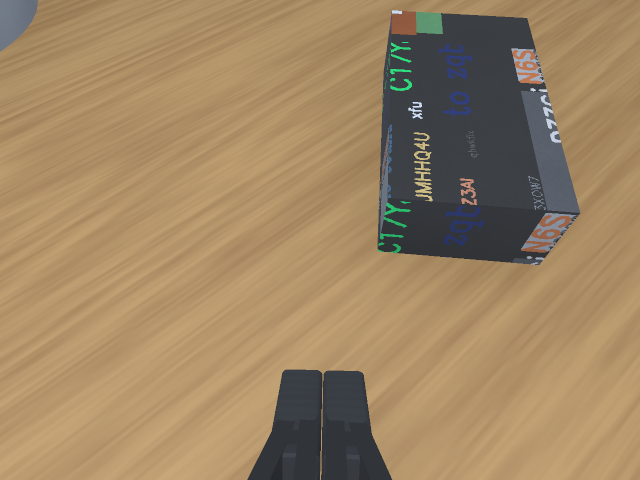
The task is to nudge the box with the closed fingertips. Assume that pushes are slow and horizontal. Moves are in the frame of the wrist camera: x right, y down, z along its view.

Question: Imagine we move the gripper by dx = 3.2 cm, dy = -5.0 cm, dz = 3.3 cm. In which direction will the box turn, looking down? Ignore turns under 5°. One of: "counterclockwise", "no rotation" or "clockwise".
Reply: no rotation
